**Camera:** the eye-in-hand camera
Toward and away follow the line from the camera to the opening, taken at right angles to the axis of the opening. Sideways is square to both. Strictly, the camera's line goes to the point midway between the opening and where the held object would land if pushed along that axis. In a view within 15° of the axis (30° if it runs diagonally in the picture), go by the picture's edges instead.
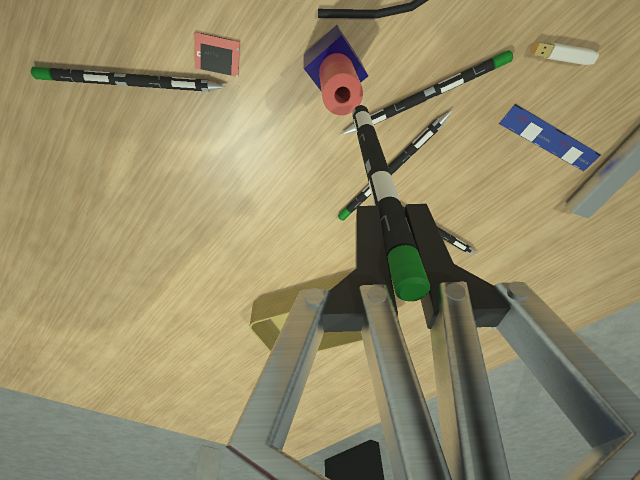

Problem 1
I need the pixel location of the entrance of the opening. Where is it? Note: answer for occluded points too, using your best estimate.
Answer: [342, 95]
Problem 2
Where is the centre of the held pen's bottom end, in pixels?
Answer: [358, 105]
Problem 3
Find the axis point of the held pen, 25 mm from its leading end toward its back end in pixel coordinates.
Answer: [362, 121]
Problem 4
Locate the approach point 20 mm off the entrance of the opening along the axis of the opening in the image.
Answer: [346, 107]
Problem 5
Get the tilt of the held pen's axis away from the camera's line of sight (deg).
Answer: 19
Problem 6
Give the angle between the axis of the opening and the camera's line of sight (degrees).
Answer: 18
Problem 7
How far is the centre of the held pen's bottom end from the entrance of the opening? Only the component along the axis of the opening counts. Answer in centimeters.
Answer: 0.6 cm
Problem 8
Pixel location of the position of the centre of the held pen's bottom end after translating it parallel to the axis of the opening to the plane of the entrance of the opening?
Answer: [356, 102]
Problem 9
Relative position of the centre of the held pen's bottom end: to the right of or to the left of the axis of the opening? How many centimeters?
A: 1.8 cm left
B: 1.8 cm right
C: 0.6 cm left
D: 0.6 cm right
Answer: D
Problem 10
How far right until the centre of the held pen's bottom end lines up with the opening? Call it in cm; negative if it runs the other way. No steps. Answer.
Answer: -0.6
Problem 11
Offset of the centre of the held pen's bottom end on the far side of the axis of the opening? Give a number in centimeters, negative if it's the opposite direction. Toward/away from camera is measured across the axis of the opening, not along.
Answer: 0.6
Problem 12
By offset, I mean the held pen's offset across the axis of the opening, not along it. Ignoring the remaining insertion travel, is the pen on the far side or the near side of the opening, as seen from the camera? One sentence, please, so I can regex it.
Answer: It is on the far side.
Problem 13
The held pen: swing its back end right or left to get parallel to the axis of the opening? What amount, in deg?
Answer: 1° right
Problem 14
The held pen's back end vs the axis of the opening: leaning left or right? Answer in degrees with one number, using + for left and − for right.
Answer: 1
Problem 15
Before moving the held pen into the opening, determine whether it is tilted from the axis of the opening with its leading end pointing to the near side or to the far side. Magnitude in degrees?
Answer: 1° to the far side
